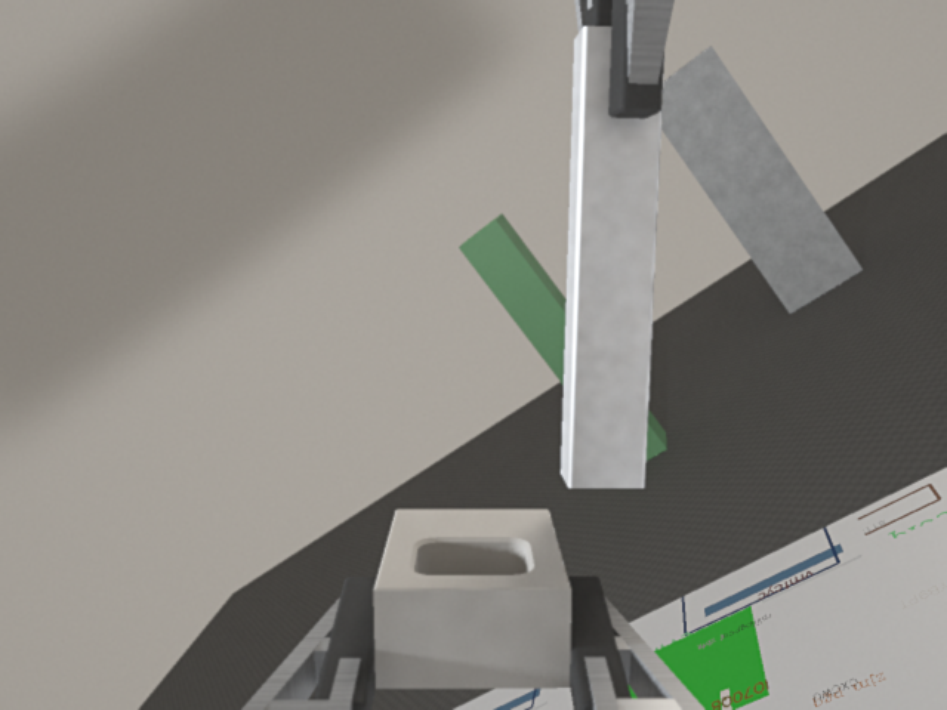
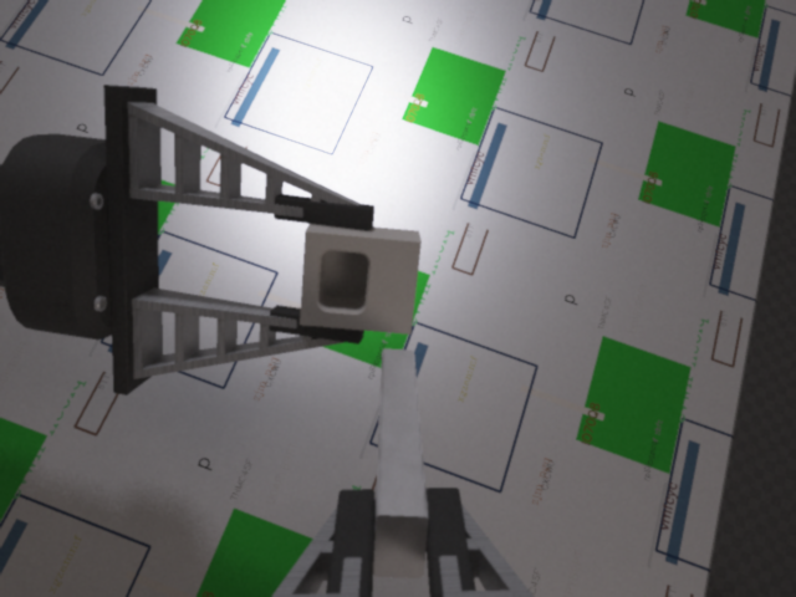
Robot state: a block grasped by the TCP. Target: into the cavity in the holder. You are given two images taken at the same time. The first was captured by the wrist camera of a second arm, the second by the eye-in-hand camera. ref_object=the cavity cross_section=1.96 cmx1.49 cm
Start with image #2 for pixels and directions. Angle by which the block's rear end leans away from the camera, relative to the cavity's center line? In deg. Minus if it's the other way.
+1

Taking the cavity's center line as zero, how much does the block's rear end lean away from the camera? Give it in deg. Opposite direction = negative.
+1

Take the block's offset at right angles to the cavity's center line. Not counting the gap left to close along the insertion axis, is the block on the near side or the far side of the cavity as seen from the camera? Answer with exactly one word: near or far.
far

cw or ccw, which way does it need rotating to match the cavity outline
cw

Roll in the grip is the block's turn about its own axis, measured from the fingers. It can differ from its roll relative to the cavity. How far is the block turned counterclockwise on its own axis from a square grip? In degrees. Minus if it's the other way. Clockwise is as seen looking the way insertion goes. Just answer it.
-4

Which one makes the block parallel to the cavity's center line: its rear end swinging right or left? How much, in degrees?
0°
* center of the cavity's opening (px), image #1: [471, 555]
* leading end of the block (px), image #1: [601, 480]
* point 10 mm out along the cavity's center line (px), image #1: [471, 499]
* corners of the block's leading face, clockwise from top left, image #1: [560, 472], [632, 472], [645, 488], [568, 488]
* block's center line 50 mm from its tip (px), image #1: [611, 223]
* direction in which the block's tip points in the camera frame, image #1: [-0.01, 0.99, 0.15]
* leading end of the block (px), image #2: [397, 370]
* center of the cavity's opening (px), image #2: [343, 282]
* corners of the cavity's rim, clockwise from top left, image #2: [321, 250], [369, 254], [364, 313], [317, 309]
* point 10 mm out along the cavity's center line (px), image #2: [341, 291]
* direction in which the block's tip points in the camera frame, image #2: [-0.01, -0.31, 0.95]
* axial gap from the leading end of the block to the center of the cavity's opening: 7.2 mm
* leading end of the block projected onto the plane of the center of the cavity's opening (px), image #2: [396, 362]
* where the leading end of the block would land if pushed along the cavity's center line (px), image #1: [600, 515]
